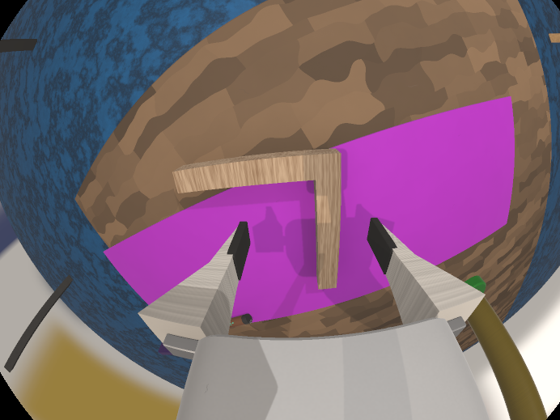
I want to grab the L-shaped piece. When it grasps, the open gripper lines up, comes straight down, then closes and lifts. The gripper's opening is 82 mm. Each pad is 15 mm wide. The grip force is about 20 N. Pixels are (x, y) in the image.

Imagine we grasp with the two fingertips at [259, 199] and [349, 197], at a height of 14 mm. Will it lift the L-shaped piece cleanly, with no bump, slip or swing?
Yes
